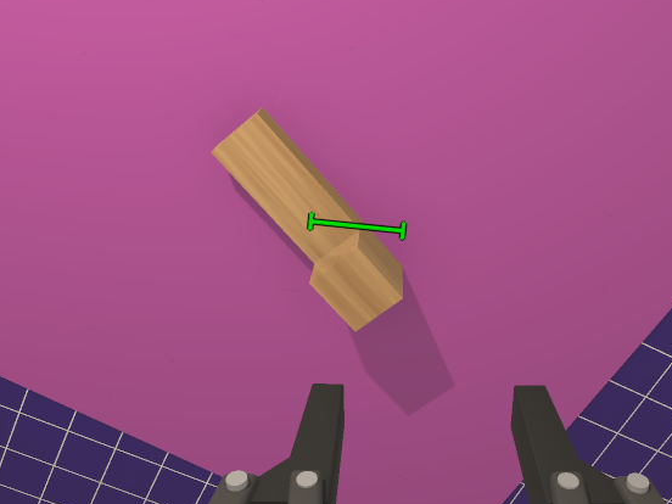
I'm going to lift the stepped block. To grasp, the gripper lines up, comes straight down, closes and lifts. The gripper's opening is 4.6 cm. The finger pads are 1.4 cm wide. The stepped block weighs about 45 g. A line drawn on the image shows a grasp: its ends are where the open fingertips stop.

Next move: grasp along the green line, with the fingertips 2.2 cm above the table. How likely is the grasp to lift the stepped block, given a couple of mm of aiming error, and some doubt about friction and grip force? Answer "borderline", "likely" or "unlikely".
unlikely
